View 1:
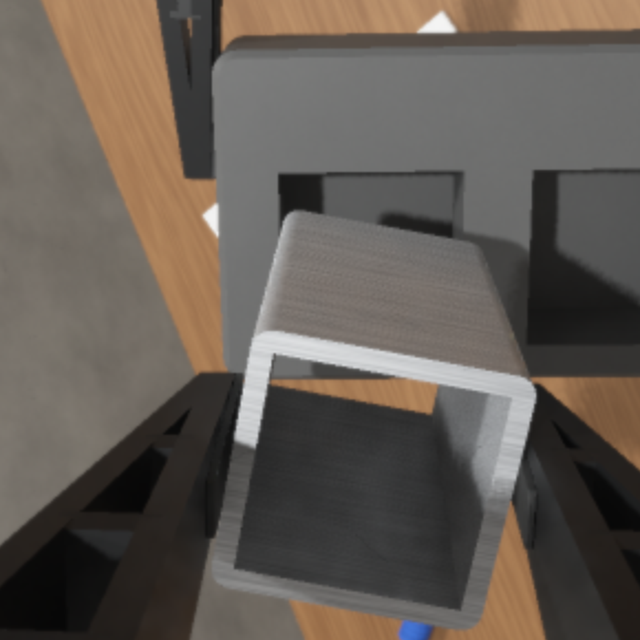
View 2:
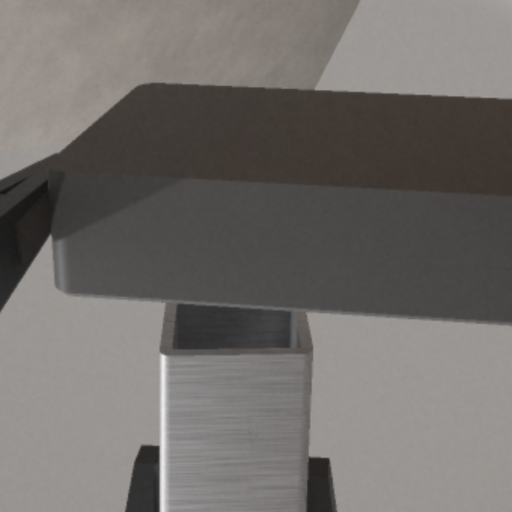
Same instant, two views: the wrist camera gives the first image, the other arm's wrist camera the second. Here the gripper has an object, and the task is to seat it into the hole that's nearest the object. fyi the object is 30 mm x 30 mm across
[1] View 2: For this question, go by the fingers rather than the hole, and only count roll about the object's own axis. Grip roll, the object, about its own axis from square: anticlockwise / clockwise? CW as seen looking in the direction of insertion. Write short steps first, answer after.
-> Across its leading end, its midline runs from (163, 318) to (307, 317)
Square in the fingers, that would run from (165, 313) to (307, 322)
So it's rolled about 9° clockwise
=> clockwise

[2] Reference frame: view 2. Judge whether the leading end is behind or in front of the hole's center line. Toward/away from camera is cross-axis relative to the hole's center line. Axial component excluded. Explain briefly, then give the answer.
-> View 2: leading end at (236, 317), hole at (239, 222)
View 1: leading end at (366, 322), hole at (371, 261)
Let g be the gap along the axis, d the offset away from view 2's camera, and s the offset to the right in view 2
s ≈ -0.7 mm
In view 2 it looks 19.9 mm out along the axis: 0.92 g - 0.4 d = 19.9
In view 1 it looks 9.0 mm out along the axis: 0.28 g + 0.93 d + 0.25 s = 9.0
Solving: g = 22.9 mm, d = 3.0 mm
=> behind

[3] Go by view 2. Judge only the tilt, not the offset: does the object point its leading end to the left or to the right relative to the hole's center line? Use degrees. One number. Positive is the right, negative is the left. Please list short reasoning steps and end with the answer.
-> Leading end at (236, 317)
30 mm back along its center line: (233, 443)
If it were straight, that would be at (236, 441)
The difference has a component of 3.0 px to the left
At about 4.61 px/mm, that's 3.0 / 4.61 = 0.7 mm
Its back end leans asin(0.7 / 30) = 1° that way, so its leading end points to the right
=> 1

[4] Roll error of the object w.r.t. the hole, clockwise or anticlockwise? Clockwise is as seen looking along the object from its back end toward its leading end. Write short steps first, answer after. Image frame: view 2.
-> Across its leading end, its midline runs from (163, 318) to (307, 317)
Matched to the hole, that would run from (165, 312) to (307, 323)
So it's rolled about 11° clockwise
=> clockwise

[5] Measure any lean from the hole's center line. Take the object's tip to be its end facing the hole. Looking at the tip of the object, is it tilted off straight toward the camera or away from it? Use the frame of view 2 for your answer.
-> Away

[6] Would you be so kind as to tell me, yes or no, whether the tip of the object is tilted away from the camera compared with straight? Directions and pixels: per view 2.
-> Yes

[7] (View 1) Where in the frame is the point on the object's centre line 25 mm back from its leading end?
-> (367, 377)

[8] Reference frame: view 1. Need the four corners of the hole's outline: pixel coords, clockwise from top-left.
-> (278, 173), (464, 170), (460, 346), (282, 347)

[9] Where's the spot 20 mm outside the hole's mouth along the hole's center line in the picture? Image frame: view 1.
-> (374, 298)

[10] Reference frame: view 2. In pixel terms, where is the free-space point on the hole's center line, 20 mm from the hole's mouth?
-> (239, 312)

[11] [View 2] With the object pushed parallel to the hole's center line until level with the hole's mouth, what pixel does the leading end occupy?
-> (235, 216)

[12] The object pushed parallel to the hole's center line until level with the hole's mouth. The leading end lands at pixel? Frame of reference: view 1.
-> (363, 277)
